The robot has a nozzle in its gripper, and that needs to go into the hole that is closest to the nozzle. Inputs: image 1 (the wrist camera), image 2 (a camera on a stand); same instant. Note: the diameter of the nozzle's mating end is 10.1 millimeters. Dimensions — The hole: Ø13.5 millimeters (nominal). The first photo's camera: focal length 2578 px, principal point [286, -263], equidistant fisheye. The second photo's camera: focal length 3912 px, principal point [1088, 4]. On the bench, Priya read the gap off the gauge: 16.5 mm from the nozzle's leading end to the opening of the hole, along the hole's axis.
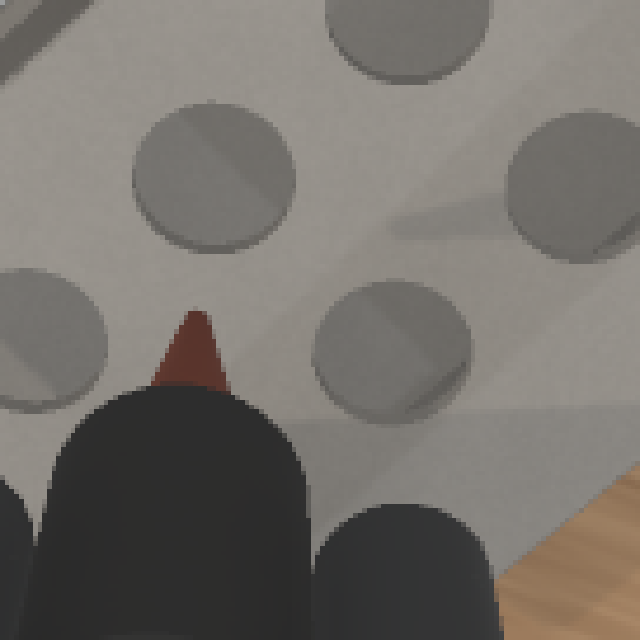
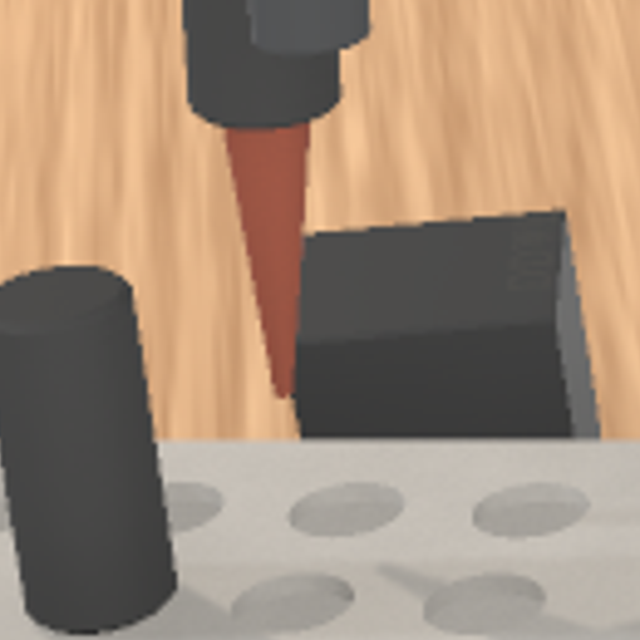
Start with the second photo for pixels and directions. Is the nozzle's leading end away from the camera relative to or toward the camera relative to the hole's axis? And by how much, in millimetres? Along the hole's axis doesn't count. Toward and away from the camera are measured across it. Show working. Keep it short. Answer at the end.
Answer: The second photo: leading end at [283, 394], hole at [347, 509]
The first photo: leading end at [196, 321], hole at [213, 179]
Let g be the gap along the axis, d the offset away from the second photo's camera, and s the offset to the right in the second photo
s ≈ -5.3 mm
In the second photo it looks 14.0 mm out along the axis: 0.89 g + 0.45 d = 14.0
In the first photo it looks -0.3 mm across the axis (right is positive): -0.93 d + 0.36 s = -0.3
Solving: g = 16.6 mm, d = -1.7 mm
Final answer: toward, 1.7 mm
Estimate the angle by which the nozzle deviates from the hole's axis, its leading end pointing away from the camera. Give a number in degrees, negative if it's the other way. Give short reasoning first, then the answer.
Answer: If it were straight, the nozzle would be seen about 65° from end-on
It's seen about 67° from end-on
Its rear end leans 67 - 65 = 2° away from the camera, so its leading end points toward the camera
Final answer: -2
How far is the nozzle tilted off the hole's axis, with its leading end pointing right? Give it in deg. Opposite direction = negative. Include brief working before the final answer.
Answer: Leading end at [283, 394]
30 mm back along its center line: [268, 145]
If it were straight, that would be at [249, 149]
The difference has a component of 19.2 px right
At about 9.24 px/mm, that's 19.2 / 9.24 = 2.1 mm
Its rear end leans asin(2.1 / 30) = 4° that way, so its leading end points left
Final answer: -4
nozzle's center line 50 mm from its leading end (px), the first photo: [169, 601]
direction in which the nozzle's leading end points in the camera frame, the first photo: [0.00, -0.11, 0.99]
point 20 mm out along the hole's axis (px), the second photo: [326, 353]
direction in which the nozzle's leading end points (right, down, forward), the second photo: [-0.01, 0.95, 0.31]
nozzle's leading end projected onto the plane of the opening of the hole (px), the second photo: [301, 524]
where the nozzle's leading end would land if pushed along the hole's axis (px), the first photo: [204, 242]
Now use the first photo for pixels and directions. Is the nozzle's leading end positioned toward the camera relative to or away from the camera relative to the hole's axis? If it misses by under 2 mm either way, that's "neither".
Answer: away
